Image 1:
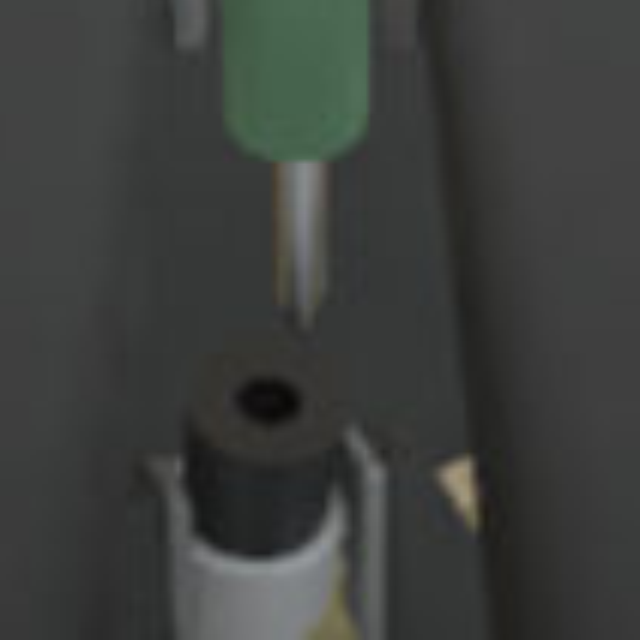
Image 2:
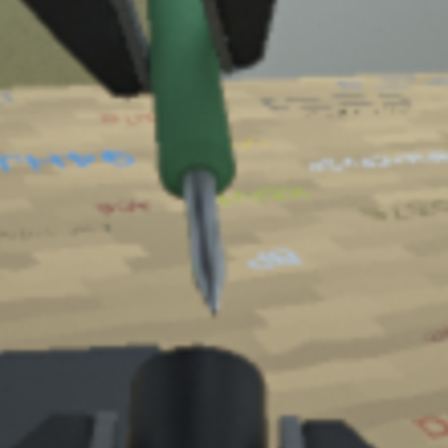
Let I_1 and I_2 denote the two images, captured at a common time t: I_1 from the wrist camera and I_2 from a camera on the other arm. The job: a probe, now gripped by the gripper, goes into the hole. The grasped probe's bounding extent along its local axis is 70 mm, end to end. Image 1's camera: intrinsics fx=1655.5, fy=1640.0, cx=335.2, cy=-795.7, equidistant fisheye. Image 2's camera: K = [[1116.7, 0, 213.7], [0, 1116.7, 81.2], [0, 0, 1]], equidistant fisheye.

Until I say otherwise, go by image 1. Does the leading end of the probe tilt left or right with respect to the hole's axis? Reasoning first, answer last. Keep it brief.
Leading end at (298, 329)
30 mm back along its center line: (295, 58)
If it were straight, that would be at (337, 60)
The difference has a component of 41.7 px left
At about 15.22 px/mm, that's 41.7 / 15.22 = 2.7 mm
Its rear end leans asin(2.7 / 30) = 5° that way, so its leading end points right
Answer: Right
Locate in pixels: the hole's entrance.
(269, 400)
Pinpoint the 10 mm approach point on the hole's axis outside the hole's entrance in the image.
(279, 330)
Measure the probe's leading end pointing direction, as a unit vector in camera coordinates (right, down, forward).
[-0.01, 0.98, 0.21]
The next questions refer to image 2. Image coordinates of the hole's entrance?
(198, 390)
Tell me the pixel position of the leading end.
(213, 312)
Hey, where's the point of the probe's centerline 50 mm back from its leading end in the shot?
(184, 62)
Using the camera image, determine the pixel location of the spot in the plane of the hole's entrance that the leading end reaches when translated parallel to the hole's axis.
(213, 388)
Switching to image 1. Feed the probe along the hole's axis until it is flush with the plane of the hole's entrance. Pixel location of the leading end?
(287, 402)
